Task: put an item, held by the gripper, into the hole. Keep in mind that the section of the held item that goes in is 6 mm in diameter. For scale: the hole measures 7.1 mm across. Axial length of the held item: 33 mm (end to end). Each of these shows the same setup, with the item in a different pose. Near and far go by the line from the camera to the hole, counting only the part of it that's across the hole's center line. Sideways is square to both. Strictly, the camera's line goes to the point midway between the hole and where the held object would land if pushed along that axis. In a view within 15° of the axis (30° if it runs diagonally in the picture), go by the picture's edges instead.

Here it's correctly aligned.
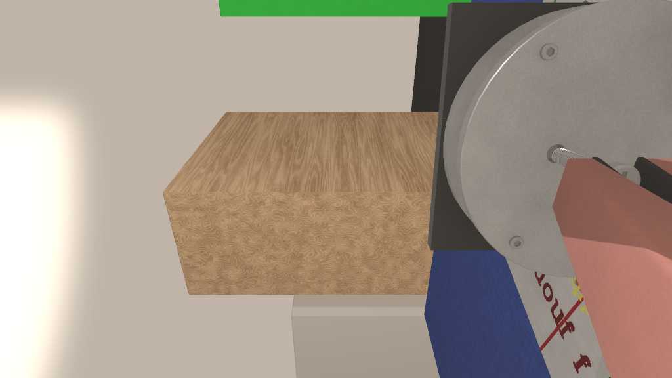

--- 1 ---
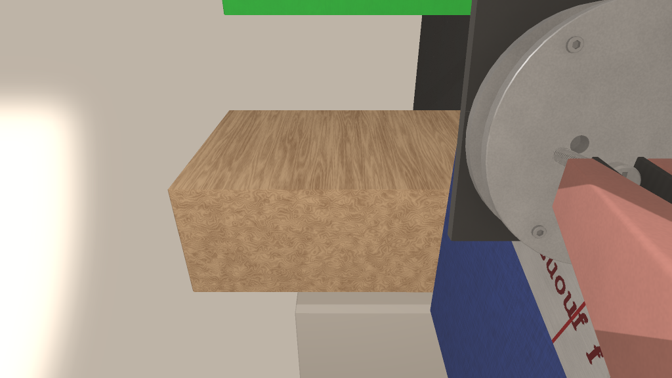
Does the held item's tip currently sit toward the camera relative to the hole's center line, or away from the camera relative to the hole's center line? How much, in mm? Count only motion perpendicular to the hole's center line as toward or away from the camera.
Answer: Toward, 9.2 mm

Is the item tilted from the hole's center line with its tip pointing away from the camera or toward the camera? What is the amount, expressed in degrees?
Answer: 0°

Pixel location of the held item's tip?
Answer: (560, 154)

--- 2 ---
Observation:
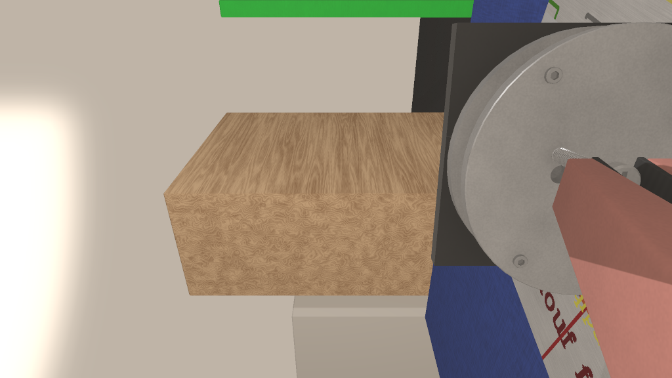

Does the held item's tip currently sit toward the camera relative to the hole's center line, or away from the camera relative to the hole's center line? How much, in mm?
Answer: Toward, 5.1 mm

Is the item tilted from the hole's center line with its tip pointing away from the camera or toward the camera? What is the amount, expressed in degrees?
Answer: 0°

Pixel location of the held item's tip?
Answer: (559, 154)

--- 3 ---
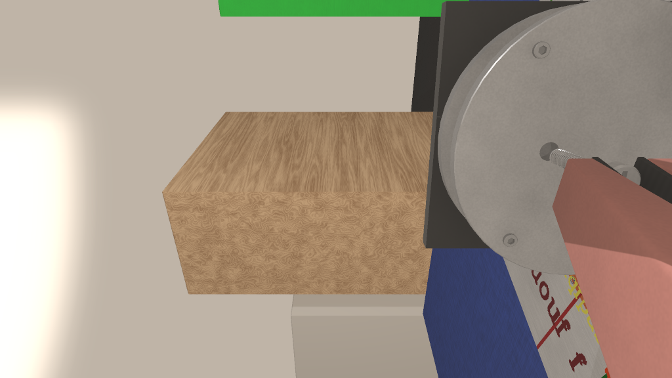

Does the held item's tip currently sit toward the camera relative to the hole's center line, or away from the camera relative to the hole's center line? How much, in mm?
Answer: Away, 1.7 mm

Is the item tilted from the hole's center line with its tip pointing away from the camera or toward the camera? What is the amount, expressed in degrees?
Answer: Toward, 1°

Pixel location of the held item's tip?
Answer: (557, 156)

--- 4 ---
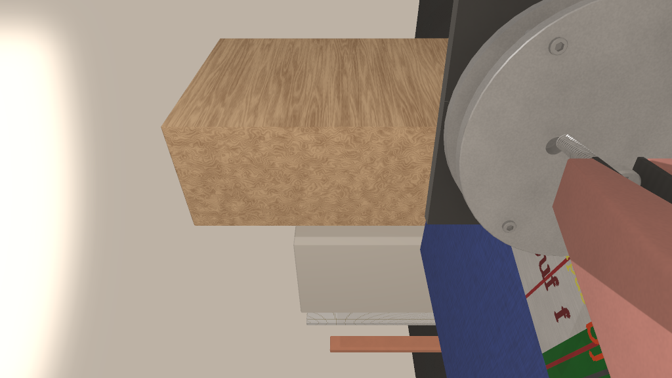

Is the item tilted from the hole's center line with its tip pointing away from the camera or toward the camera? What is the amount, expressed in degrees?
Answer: 0°

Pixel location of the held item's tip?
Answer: (564, 141)

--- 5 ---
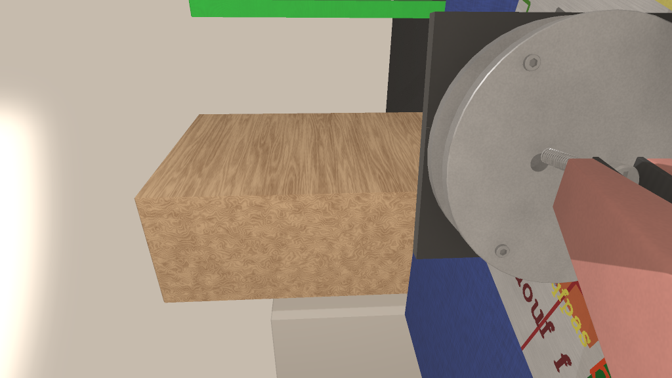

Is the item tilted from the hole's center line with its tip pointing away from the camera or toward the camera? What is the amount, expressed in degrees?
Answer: Toward, 4°

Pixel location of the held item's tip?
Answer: (547, 155)

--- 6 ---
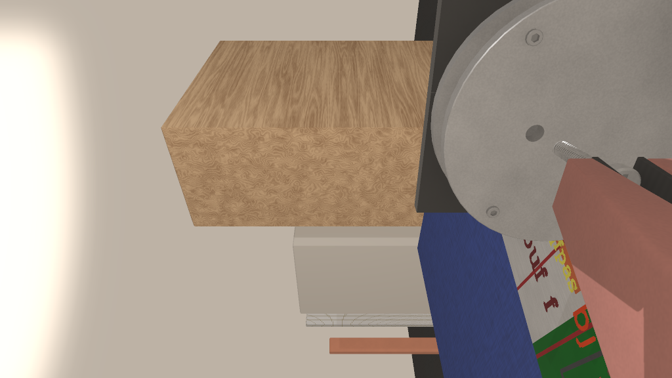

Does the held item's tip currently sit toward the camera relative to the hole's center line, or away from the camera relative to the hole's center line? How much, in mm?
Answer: Away, 2.8 mm

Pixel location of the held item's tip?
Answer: (560, 147)

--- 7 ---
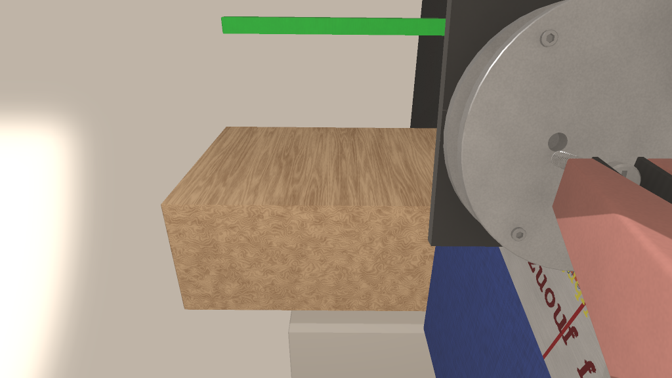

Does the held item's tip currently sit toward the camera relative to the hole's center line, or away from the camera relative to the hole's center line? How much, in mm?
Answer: Away, 2.0 mm

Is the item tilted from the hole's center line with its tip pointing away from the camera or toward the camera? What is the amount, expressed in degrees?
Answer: 0°

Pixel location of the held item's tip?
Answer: (558, 158)
